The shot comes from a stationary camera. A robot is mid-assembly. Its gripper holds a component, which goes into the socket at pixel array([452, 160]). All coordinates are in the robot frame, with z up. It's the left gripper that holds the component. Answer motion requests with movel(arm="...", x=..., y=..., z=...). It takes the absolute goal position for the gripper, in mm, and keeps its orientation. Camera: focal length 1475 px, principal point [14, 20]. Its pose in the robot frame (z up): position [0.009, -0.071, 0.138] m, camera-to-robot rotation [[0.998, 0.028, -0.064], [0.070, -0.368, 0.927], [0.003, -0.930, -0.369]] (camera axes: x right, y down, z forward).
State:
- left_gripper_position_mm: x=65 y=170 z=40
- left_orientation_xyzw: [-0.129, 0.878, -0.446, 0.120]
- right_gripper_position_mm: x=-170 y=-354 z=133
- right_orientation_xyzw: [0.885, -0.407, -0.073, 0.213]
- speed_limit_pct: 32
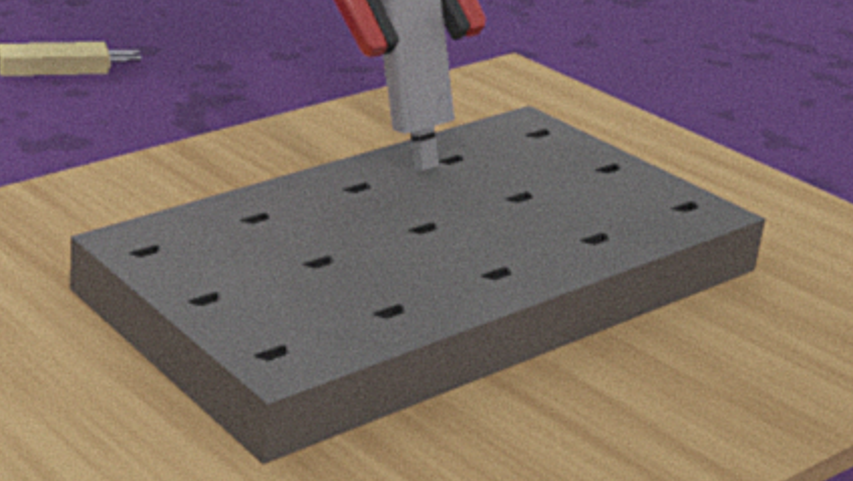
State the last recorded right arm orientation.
[0.885, -0.407, -0.073, 0.213]

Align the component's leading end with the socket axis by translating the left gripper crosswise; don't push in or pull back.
movel(arm="left", x=70, y=174, z=40)

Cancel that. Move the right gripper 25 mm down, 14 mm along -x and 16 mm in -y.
movel(arm="right", x=-184, y=-370, z=108)
